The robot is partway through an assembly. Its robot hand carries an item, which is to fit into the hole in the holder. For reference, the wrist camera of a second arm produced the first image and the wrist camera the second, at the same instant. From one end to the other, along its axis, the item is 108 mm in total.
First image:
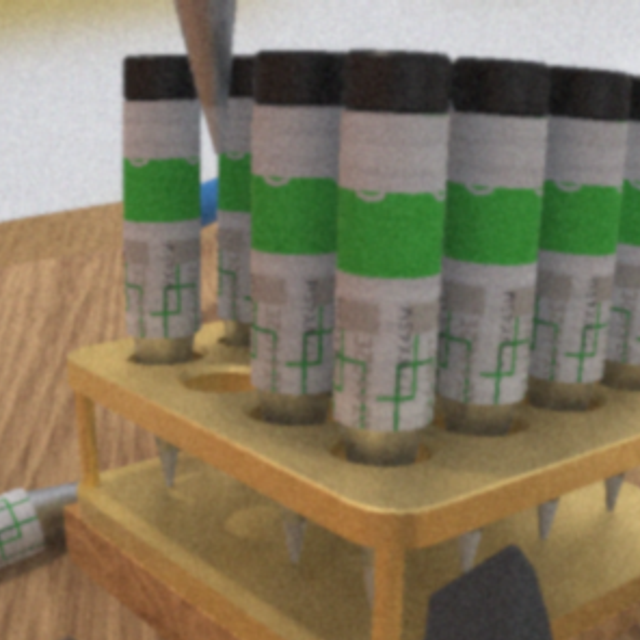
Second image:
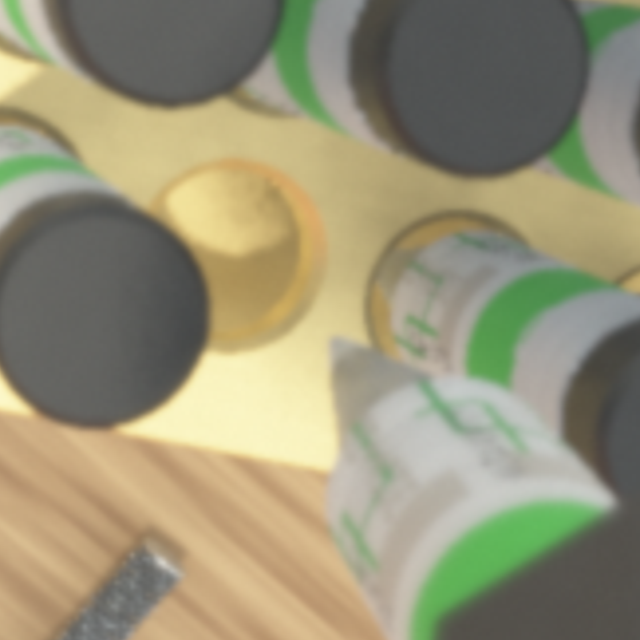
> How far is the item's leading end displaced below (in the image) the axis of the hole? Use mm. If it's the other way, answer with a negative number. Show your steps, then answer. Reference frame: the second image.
Leading end at [337, 344], hole at [231, 257]
Gap along the axis ≈ 50.8 mm
Pushed straight in, it lands at [224, 264]
Its miss has a component of 6.3 px toward the bottom of the picture
Scale that way ≈ 8.99 px/mm
Offset = 6.3 / 8.99 = 0.7 mm
=> +0.7
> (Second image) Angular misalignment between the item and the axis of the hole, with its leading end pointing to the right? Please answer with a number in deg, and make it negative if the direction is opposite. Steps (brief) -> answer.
Leading end at [337, 344]
50 mm back along its center line: [472, 532]
If it were straight, that would be at [503, 464]
The difference has a component of 29.3 px to the left
At about 13.02 px/mm, that's 29.3 / 13.02 = 2.3 mm
Its rear end leans asin(2.3 / 50) = 3° that way, so its leading end points to the right
=> +3
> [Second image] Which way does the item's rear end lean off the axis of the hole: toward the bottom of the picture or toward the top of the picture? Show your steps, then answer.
Leading end at [337, 344]
50 mm back along its center line: [472, 532]
If it were straight, that would be at [503, 464]
The difference has a component of 66.8 px toward the bottom of the picture
At about 13.22 px/mm, that's 66.8 / 13.22 = 5.1 mm
Its rear end leans asin(5.1 / 50) = 6° that way, so its leading end points toward the top of the picture
=> down
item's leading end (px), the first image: [219, 153]
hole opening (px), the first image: [224, 378]
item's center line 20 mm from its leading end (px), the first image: [210, 62]
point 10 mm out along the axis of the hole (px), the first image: [223, 335]
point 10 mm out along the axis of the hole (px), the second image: [250, 270]
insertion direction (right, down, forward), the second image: [-0.25, -0.21, 0.95]
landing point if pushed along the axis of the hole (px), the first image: [219, 378]
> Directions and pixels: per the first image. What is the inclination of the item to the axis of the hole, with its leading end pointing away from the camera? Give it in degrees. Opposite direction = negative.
+2
